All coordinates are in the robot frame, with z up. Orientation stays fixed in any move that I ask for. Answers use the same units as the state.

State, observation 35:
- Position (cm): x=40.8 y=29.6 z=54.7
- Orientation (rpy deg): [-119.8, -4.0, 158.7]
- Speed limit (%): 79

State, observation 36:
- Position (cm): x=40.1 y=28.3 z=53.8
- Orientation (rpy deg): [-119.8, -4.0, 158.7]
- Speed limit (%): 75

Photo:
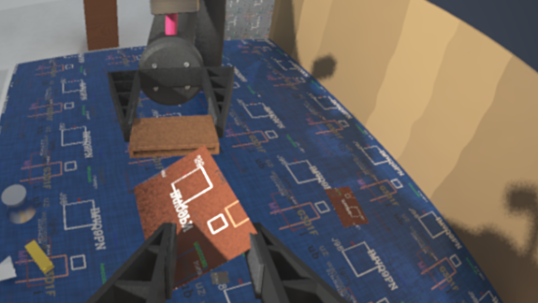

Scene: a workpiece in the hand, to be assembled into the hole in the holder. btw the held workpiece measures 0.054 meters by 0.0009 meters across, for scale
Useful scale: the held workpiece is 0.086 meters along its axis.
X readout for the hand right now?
40.1
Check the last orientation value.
[-119.8, -4.0, 158.7]
